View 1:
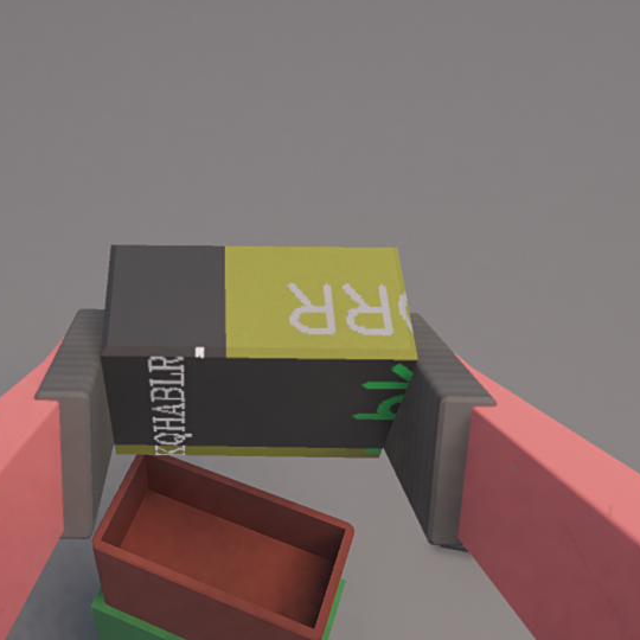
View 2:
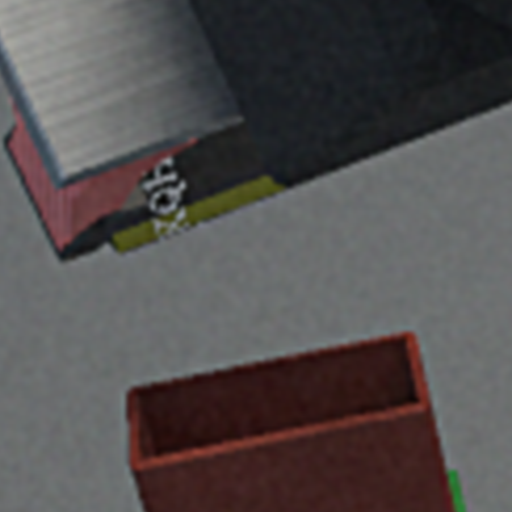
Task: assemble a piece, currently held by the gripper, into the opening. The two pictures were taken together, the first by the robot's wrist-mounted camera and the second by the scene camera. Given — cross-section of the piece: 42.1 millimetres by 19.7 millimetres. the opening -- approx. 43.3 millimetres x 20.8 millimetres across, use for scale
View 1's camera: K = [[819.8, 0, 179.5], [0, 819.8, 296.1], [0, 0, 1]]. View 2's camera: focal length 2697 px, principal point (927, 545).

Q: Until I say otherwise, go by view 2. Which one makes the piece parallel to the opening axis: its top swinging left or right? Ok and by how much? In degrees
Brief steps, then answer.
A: Bottom at (221, 181)
10 mm back along its center line: (207, 125)
If it were straight, that would be at (206, 123)
The difference has a component of 1.2 px right
At about 6.81 px/mm, that's 1.2 / 6.81 = 0.2 mm
Its top leans asin(0.2 / 10) = 1° that way, so its bottom points left
Answer: 1° left
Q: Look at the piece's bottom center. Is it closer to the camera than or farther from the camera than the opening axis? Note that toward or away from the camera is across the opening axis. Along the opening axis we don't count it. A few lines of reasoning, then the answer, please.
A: View 2: bottom at (221, 181), opening at (276, 396)
View 1: bottom at (245, 405), opening at (223, 534)
Let g be the gap along the axis, d the offset away from view 2's camera, and s the offset to the right in view 2
s ≈ 0.4 mm
In view 2 it looks 33.7 mm out along the axis: 0.85 g + 0.52 d = 33.7
In view 1 it looks 21.2 mm out along the axis: 0.42 g + 0.88 d - 0.22 s = 21.2
Solving: g = 35.1 mm, d = 7.4 mm
Answer: Farther
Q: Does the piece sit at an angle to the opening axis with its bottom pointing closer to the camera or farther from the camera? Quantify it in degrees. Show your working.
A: If it were straight, the piece would be seen about 63° from end-on
It's seen about 60° from end-on
Its top leans 63 - 60 = 3° closer to the camera, so its bottom points farther from the camera
Answer: 3° farther
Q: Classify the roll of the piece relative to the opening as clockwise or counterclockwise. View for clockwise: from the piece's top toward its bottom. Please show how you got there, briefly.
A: Across its bottom, its midline runs from (99, 229) to (339, 136)
Matched to the opening, that would run from (87, 205) to (353, 159)
So it's rolled about 22° counterclockwise
Answer: Counterclockwise
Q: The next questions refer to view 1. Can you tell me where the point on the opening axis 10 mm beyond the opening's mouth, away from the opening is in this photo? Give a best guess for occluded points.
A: (225, 511)
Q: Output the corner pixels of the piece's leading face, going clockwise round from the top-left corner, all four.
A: (129, 360), (358, 363), (370, 455), (122, 451)
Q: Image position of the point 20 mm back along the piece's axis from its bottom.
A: (251, 338)
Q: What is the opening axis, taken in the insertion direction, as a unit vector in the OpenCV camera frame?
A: [0.01, 0.65, 0.76]
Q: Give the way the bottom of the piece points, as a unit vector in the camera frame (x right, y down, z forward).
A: [0.01, 0.61, 0.79]
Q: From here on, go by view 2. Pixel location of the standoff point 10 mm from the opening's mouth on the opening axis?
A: (262, 343)
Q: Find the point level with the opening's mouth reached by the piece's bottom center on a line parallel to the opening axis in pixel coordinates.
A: (272, 372)
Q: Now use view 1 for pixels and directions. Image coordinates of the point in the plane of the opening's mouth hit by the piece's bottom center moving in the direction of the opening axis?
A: (236, 502)
